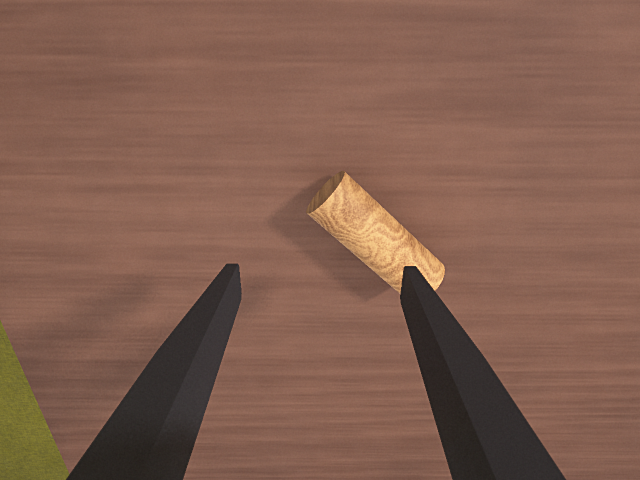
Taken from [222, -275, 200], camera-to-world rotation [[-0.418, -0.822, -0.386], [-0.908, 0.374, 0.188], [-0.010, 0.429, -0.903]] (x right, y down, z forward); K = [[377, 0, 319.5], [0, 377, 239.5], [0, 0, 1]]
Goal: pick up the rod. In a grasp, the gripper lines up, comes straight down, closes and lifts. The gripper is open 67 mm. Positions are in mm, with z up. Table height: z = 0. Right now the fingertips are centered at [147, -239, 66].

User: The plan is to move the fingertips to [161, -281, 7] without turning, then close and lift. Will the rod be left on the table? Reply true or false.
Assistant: true

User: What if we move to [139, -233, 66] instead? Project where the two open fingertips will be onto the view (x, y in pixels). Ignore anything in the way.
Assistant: [236, 300] and [393, 302]

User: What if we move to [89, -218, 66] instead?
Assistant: [263, 389] and [401, 391]

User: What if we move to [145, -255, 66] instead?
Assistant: [275, 269] and [439, 272]

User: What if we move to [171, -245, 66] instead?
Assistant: [222, 228] and [394, 230]

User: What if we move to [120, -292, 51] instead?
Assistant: [377, 268] and [525, 270]
